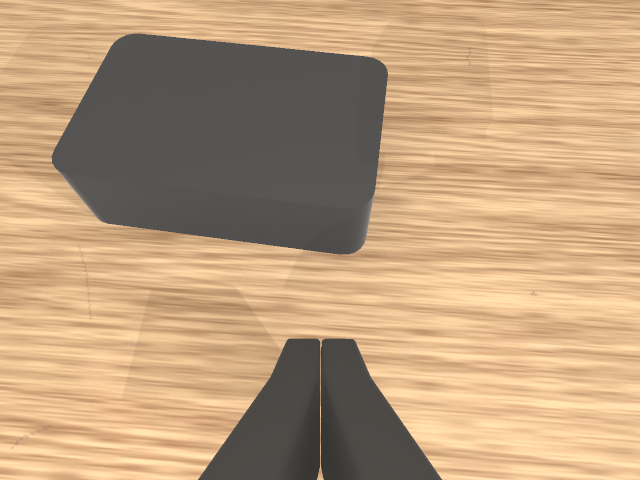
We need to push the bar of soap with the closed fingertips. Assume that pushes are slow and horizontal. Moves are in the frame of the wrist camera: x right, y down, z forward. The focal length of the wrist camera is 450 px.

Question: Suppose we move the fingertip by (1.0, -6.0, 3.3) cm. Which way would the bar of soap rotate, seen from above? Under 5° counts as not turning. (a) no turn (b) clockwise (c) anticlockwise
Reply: c

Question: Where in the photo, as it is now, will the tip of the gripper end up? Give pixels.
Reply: (352, 165)
